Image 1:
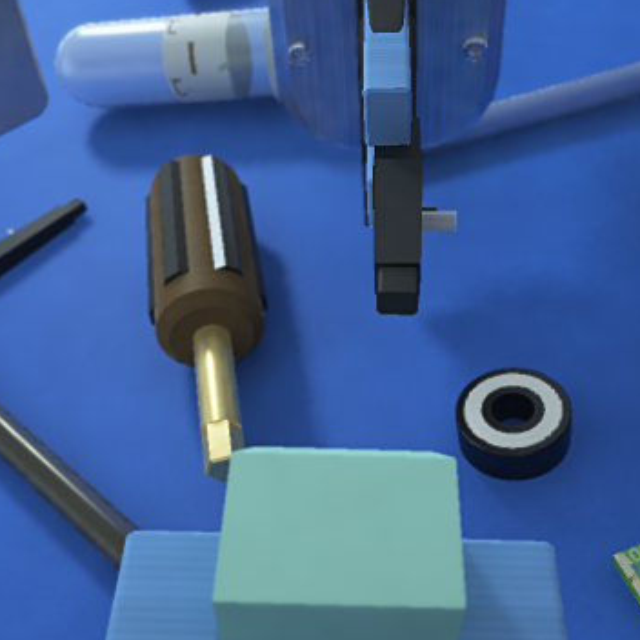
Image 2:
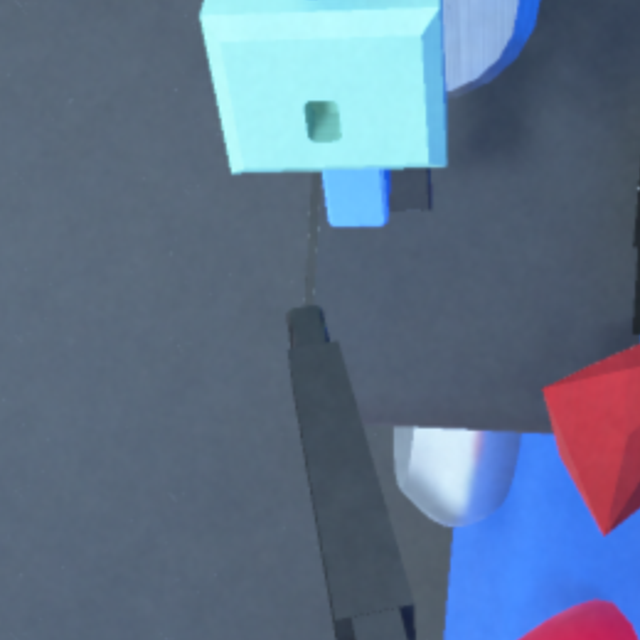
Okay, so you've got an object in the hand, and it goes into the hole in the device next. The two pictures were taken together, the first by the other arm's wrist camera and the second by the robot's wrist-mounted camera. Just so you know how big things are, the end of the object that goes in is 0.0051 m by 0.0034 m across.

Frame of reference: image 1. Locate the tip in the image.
(397, 303)

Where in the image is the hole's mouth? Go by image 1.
(363, 504)

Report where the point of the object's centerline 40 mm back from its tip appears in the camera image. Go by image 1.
(397, 164)

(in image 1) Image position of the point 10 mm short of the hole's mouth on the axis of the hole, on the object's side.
(364, 423)

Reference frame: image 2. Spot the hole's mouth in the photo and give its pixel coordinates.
(323, 121)

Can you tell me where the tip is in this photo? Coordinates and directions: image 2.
(305, 324)

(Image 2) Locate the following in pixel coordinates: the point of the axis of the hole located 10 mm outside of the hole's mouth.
(316, 178)

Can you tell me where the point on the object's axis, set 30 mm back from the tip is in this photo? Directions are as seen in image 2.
(364, 584)

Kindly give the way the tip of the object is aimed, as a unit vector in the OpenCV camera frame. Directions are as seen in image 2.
[-0.23, -0.73, 0.65]

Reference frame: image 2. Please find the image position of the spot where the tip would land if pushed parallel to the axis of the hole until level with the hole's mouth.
(325, 150)

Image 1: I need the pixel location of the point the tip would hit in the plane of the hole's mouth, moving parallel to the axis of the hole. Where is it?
(401, 505)

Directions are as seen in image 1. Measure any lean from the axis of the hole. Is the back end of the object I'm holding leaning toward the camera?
No.

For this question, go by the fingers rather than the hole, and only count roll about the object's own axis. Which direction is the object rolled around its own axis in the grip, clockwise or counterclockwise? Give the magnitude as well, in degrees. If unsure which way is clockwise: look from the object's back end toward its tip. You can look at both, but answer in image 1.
Counterclockwise, 2°

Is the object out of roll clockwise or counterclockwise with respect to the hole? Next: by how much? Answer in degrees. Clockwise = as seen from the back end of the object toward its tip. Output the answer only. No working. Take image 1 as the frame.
Clockwise, 2°

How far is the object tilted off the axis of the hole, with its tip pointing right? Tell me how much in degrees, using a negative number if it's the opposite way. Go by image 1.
-1

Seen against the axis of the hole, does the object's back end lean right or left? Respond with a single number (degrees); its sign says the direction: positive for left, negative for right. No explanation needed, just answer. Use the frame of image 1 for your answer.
-1
